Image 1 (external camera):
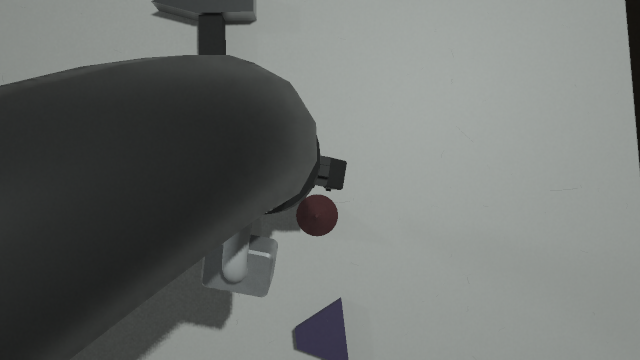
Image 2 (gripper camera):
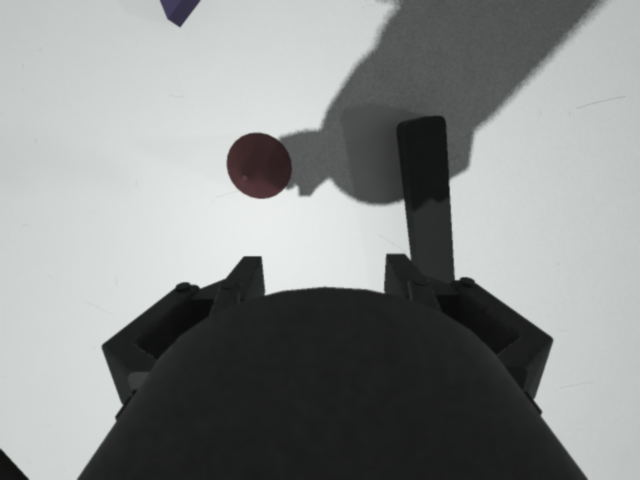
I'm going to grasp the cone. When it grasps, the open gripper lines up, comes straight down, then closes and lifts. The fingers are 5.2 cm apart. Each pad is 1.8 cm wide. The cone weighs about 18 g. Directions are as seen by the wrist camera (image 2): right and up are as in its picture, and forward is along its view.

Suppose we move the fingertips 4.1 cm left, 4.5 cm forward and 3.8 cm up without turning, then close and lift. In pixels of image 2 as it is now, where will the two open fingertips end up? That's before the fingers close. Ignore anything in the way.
(208, 199) and (297, 197)

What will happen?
It slips out as the fingers close.

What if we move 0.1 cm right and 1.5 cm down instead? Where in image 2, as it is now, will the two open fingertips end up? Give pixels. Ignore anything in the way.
(265, 310) and (386, 308)

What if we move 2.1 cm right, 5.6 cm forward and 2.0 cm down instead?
(315, 297) and (399, 295)

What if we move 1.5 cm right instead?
(298, 274) and (419, 272)

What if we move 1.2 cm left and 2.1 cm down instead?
(235, 323) and (356, 321)
